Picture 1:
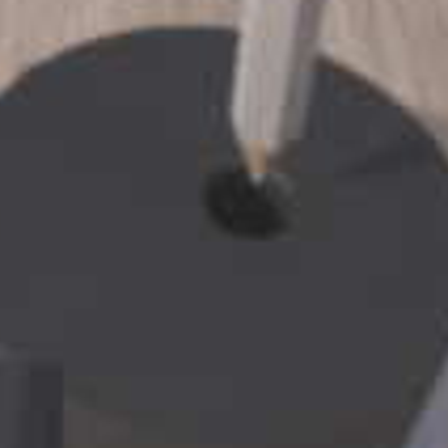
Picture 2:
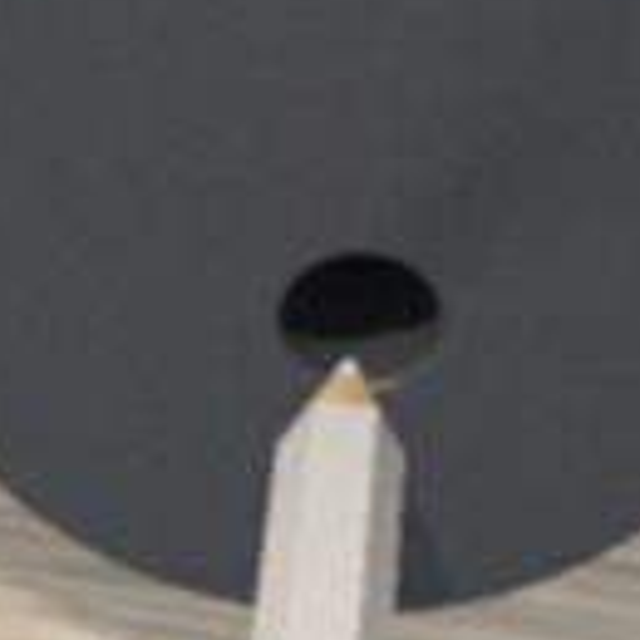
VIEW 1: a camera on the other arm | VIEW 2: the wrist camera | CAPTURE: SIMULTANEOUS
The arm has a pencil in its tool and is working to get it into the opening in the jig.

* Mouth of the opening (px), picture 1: [249, 200]
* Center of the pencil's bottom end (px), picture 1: [258, 179]
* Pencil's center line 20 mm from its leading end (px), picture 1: [273, 77]
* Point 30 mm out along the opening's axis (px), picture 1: [290, 39]
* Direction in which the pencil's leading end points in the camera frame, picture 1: [-0.01, 0.57, 0.82]
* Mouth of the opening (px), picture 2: [361, 322]
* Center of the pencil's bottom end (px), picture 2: [349, 366]
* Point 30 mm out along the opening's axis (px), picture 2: [353, 582]
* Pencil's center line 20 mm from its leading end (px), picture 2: [334, 519]
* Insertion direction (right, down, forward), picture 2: [-0.01, -0.66, 0.75]
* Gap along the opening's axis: 5 mm
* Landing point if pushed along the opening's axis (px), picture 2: [350, 323]
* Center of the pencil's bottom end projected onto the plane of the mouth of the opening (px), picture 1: [252, 205]
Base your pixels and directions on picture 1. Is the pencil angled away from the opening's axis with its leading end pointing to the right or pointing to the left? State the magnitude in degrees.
4 deg right
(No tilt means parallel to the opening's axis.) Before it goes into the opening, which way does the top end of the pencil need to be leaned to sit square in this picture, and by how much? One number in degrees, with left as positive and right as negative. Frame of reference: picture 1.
-4°
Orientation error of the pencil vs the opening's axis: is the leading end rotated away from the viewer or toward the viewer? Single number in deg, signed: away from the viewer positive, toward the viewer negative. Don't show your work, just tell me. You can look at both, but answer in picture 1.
4
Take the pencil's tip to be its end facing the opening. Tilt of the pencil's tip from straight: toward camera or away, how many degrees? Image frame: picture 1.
Away, 4°
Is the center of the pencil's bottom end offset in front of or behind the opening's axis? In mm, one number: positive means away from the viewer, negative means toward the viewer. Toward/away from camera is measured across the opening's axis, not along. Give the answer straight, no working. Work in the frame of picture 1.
-1
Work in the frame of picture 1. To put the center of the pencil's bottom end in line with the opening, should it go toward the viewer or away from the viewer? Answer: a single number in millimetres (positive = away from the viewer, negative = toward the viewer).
1
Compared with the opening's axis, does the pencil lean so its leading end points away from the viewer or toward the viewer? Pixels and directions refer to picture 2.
Away
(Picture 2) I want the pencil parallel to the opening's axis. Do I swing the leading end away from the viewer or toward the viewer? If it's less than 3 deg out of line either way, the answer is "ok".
Toward
